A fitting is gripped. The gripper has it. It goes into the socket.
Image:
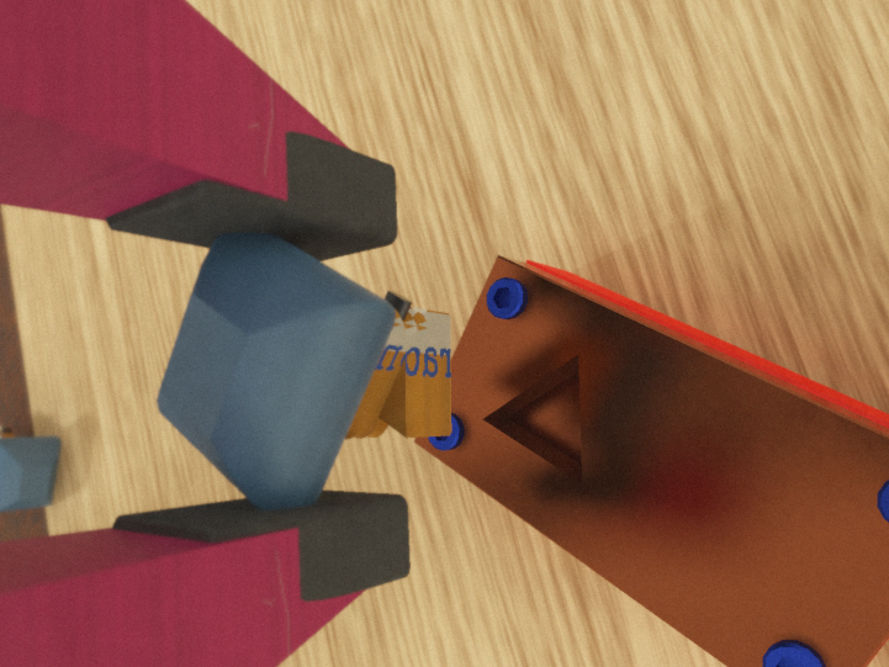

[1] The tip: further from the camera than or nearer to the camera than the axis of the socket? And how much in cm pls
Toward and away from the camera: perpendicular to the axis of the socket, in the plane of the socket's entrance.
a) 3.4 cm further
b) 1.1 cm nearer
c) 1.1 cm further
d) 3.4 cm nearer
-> c
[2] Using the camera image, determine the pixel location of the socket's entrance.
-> x=545, y=418
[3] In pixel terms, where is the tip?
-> x=423, y=375
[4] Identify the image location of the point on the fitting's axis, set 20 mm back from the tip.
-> x=332, y=371
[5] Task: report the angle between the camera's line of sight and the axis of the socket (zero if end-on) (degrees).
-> 26
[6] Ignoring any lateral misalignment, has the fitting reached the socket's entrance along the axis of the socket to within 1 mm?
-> no
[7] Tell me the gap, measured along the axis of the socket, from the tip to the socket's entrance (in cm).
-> 1.7
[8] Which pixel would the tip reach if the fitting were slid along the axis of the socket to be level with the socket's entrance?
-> x=485, y=377
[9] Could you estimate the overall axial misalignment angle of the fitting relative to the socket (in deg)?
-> 1
